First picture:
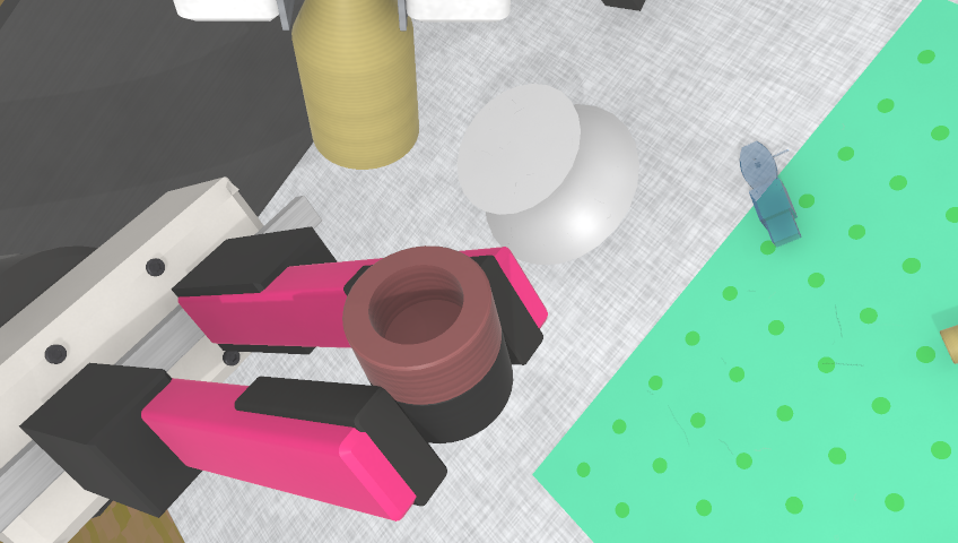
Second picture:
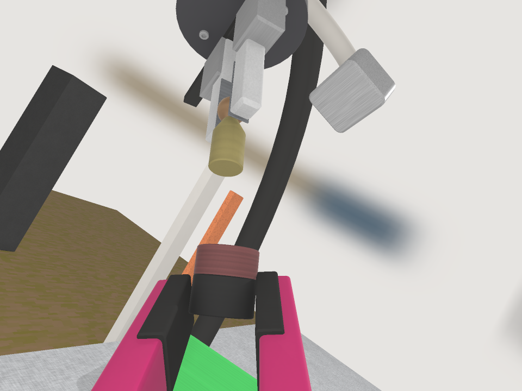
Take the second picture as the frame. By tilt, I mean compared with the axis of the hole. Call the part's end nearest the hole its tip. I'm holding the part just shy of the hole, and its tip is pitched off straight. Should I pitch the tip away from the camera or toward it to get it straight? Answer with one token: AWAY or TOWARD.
AWAY

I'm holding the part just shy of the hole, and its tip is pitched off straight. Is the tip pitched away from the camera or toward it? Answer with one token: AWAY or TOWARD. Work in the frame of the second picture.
TOWARD

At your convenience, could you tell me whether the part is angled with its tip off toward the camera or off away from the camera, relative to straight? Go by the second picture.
Toward

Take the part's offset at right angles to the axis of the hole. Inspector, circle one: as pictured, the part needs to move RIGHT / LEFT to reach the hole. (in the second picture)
Right

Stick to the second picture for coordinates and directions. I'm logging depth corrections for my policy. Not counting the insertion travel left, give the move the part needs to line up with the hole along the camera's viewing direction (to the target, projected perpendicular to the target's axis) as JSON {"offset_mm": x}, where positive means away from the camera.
{"offset_mm": 1.7}
